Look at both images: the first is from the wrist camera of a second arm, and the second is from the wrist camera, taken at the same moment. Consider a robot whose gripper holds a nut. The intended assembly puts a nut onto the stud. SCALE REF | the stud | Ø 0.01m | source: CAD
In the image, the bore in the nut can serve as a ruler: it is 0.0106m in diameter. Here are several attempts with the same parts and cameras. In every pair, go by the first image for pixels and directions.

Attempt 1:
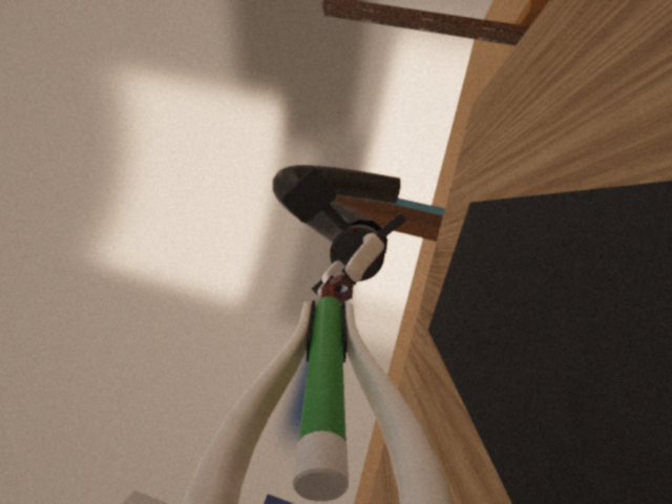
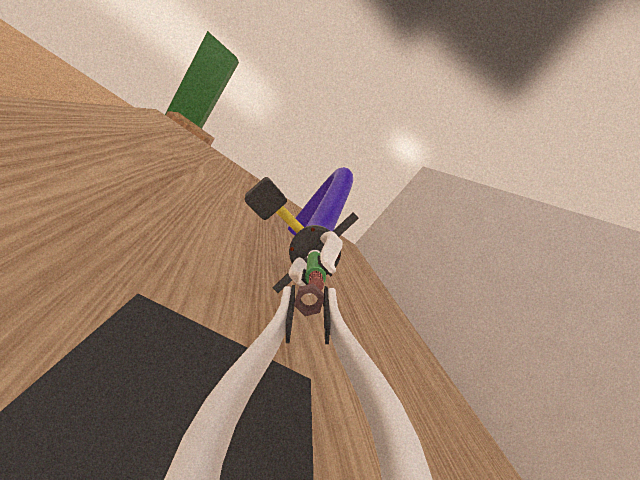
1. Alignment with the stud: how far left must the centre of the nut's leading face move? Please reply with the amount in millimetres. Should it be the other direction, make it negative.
8
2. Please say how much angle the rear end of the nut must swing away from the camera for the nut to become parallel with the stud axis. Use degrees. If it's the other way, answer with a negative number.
0
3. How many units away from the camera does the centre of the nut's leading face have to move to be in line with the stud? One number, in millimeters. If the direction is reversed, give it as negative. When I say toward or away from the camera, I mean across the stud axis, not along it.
-3
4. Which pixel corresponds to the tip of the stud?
(329, 289)
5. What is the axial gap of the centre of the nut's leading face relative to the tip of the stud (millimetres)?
1

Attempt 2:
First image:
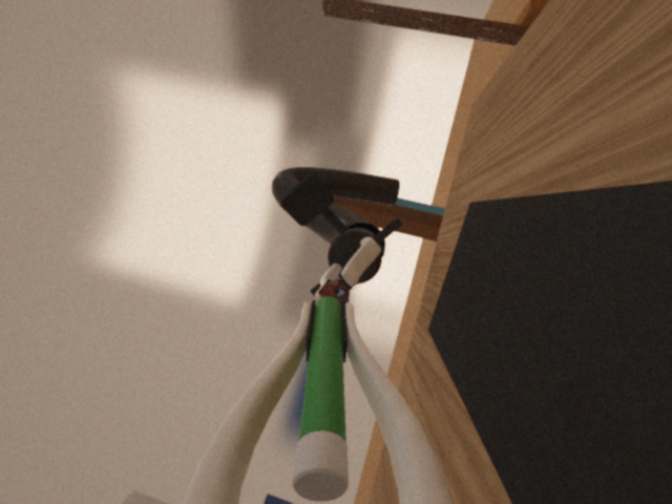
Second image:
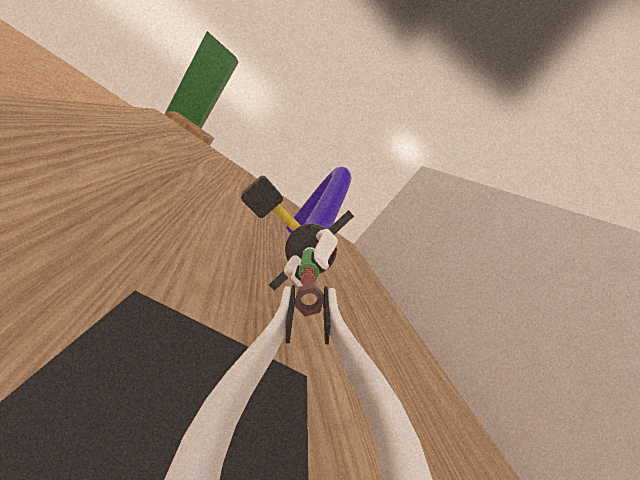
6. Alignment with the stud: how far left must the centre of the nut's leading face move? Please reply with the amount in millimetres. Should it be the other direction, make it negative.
6
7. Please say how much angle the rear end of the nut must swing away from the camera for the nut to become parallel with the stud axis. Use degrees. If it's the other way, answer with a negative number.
-2
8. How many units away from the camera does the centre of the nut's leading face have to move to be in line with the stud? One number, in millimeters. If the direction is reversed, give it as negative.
-7
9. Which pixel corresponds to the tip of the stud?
(329, 289)
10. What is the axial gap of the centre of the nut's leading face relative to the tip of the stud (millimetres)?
4

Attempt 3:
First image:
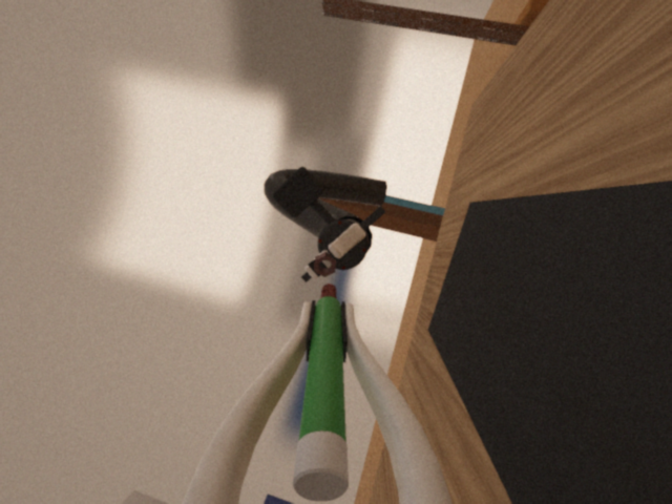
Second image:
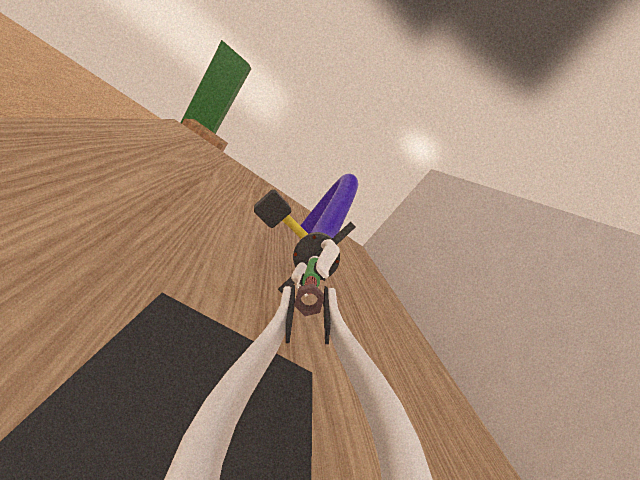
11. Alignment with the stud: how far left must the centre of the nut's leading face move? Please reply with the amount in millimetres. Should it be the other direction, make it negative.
-4
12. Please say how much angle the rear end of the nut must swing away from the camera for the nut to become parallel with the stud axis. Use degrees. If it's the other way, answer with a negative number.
-2
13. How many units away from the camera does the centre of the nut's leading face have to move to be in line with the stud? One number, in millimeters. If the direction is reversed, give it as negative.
2
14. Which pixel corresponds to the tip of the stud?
(329, 289)
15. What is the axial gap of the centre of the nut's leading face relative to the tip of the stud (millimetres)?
30

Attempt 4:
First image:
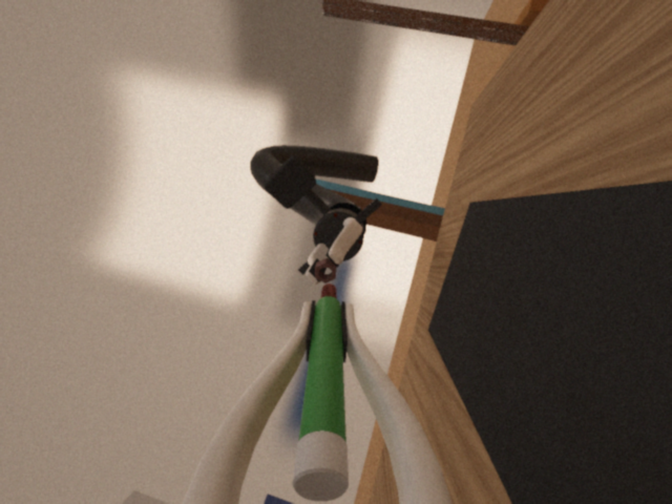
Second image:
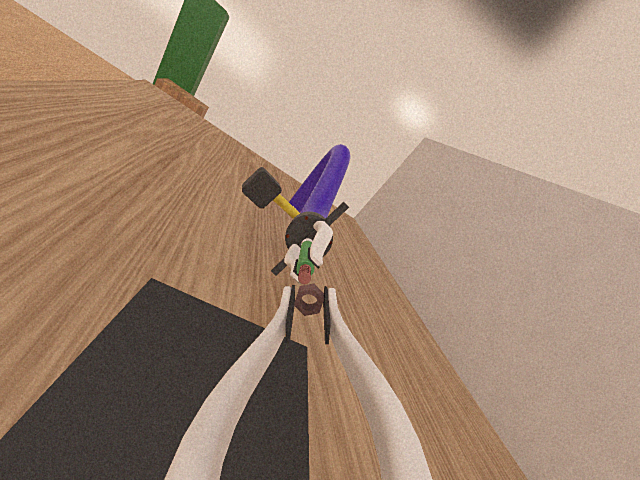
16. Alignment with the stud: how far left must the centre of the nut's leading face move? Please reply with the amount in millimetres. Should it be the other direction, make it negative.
-3
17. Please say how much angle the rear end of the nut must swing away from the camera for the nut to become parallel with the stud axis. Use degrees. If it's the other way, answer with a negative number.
3
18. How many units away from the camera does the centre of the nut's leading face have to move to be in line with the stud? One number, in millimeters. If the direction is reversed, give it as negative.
-3
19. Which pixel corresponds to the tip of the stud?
(329, 289)
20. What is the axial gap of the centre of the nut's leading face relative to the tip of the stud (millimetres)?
29

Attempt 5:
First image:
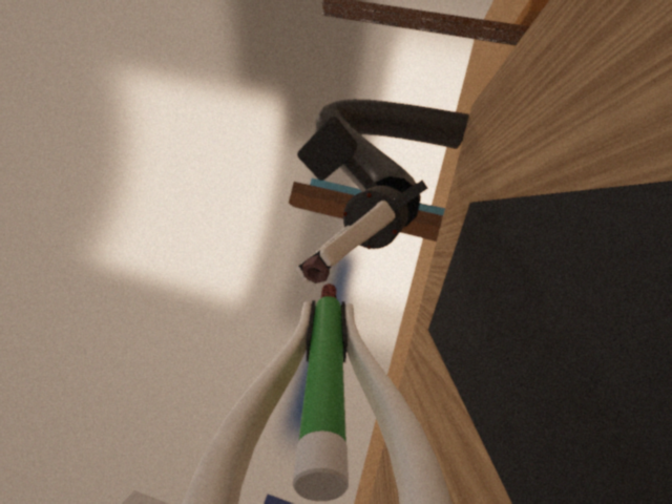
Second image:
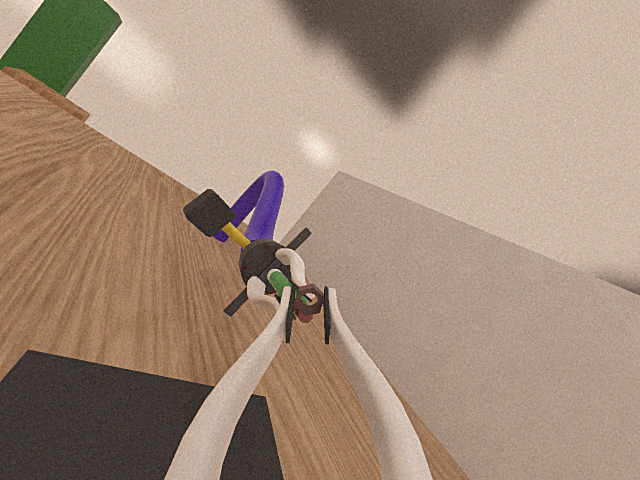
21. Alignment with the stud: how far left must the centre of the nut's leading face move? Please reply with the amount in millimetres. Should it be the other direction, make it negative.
-11
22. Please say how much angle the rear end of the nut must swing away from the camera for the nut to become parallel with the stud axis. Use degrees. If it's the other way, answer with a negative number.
16
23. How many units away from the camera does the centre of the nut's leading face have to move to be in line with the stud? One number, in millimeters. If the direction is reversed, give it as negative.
9
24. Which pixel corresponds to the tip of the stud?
(329, 289)
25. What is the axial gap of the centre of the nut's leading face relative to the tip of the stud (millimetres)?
3

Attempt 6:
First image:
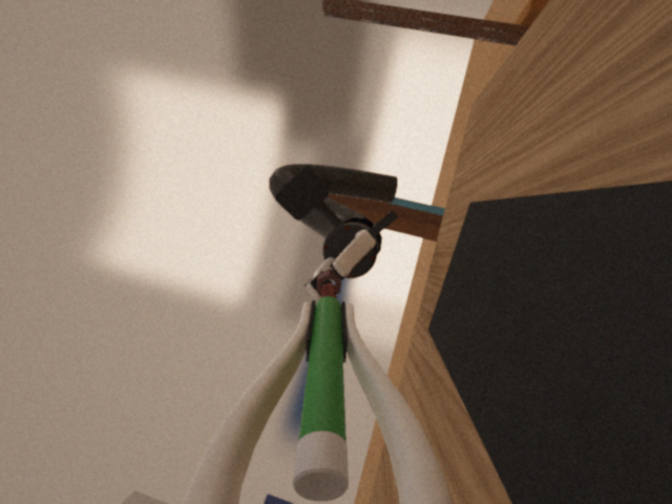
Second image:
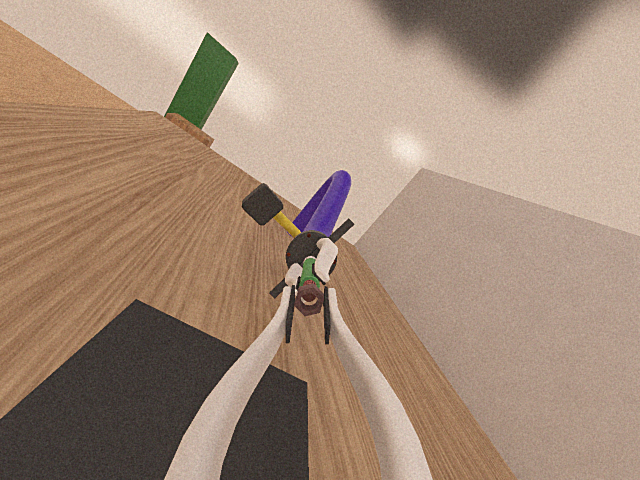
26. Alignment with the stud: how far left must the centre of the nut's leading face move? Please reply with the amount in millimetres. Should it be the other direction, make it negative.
0
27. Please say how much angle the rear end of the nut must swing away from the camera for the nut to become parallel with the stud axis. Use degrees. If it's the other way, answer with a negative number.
0
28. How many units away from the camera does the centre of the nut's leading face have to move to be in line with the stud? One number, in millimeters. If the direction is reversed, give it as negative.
0
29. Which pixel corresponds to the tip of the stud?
(329, 289)
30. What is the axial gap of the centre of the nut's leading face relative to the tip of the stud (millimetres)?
4
